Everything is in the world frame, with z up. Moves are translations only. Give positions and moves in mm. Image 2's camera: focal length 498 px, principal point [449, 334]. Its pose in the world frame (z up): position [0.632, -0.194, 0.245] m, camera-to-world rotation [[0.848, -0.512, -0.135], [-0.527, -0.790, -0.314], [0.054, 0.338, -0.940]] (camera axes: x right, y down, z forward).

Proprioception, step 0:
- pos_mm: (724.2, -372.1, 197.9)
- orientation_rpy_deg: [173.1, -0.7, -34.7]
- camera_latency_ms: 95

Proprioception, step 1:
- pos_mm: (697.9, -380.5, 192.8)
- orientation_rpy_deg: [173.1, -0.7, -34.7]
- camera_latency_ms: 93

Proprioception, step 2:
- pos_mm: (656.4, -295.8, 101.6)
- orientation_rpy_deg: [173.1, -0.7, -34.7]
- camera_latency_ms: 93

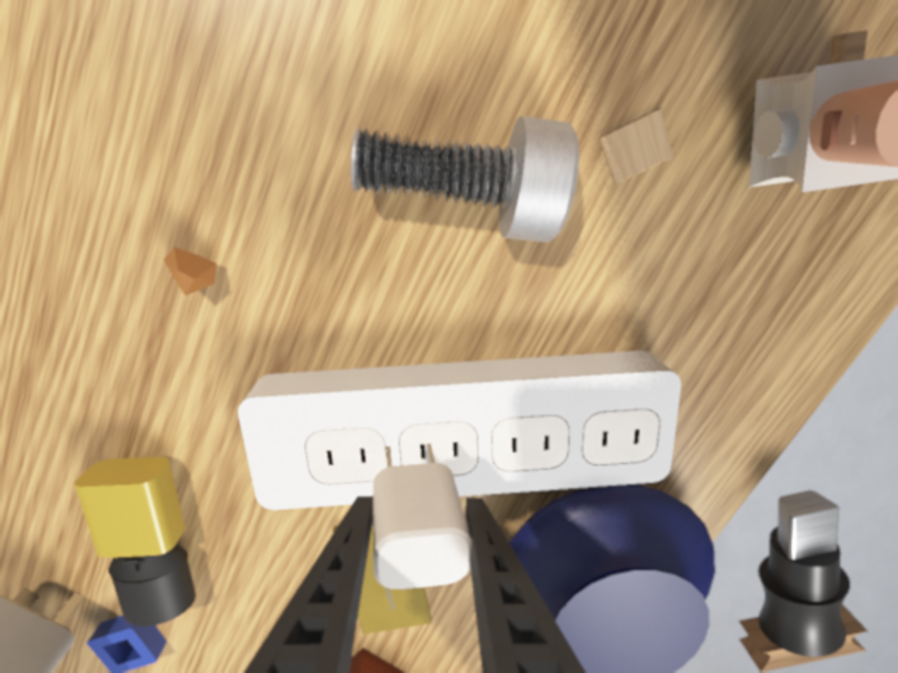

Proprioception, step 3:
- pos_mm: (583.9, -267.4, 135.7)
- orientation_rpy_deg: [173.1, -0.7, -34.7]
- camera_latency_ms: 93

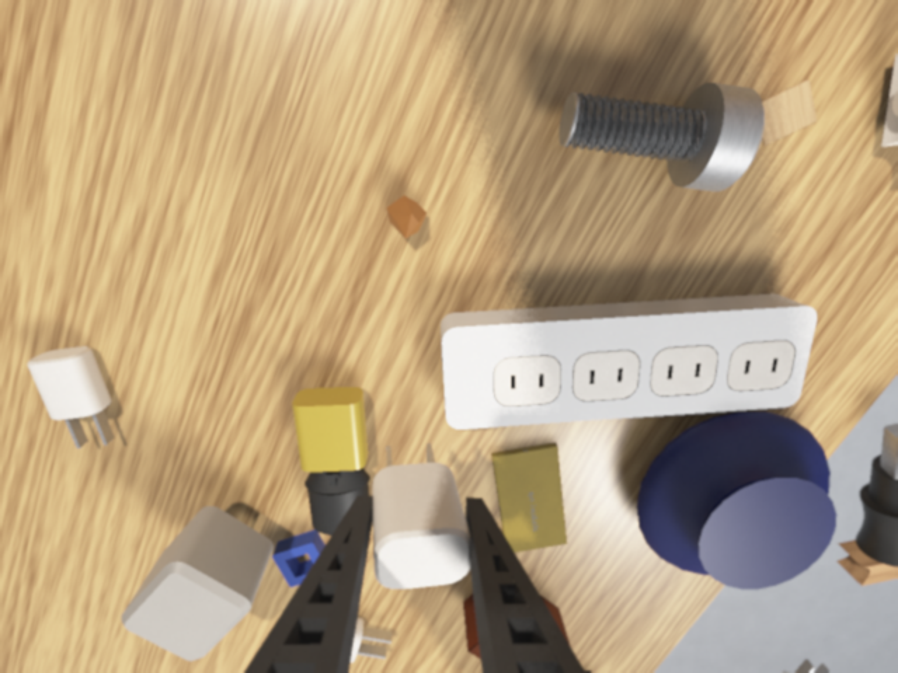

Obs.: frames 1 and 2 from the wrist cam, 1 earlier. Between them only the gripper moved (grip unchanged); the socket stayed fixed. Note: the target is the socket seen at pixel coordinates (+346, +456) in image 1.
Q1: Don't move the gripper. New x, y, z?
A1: (583.9, -267.4, 135.7)

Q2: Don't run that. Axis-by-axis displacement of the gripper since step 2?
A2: (-72.5, 28.4, 34.1)
